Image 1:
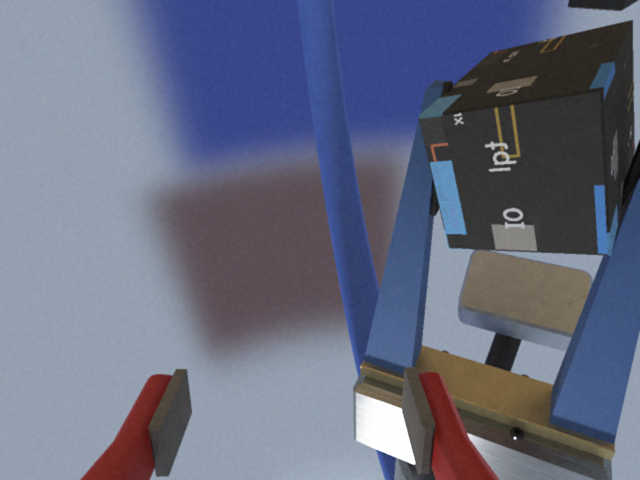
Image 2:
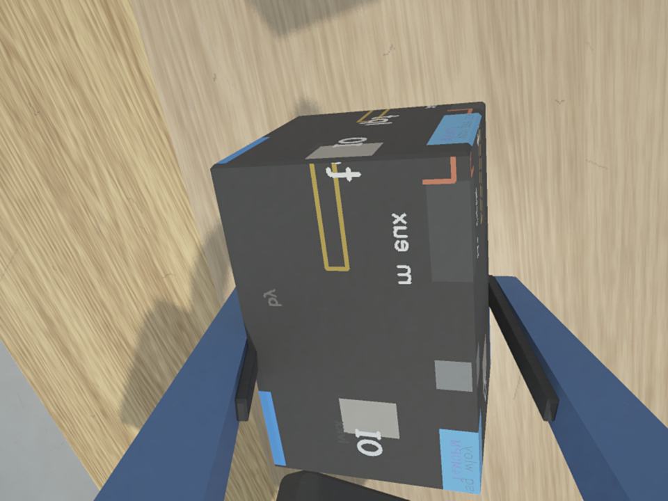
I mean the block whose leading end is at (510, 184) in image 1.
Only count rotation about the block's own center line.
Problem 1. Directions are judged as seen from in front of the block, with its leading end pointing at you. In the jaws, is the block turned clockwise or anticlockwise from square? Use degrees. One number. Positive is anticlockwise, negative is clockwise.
17.1
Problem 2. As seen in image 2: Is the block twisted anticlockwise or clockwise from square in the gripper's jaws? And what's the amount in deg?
17.1° clockwise
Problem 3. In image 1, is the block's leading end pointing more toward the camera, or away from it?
Toward
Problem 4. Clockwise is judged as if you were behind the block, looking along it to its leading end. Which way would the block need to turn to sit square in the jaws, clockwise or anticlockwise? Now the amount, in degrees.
17.1° anticlockwise
